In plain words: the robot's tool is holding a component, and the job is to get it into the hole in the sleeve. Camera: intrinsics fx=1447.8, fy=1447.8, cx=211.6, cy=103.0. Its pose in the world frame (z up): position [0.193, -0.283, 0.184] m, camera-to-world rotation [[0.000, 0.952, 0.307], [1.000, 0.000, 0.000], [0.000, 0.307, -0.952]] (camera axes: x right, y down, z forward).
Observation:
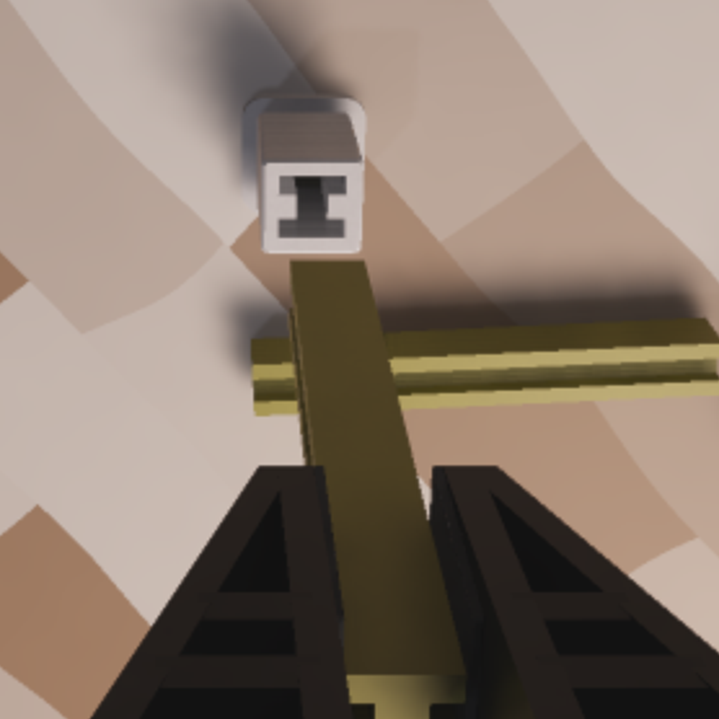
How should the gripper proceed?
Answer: It's lined up and straight, so push it straight in.
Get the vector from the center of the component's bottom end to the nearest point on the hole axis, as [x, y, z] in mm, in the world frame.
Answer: [0.1, 0.1, 0.0]
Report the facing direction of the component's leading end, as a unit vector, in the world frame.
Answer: [0.00, 0.00, -1.00]
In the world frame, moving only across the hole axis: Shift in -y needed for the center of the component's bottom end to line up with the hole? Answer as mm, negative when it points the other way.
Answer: -0.1
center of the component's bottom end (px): [326, 293]
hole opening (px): [312, 207]
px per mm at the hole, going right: 8.2
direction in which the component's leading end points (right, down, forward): [0.00, -0.31, 0.95]
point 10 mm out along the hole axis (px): [317, 239]
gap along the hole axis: 24.6 mm
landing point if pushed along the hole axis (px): [311, 206]
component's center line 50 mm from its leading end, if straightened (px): [377, 589]
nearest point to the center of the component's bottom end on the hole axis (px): [327, 294]
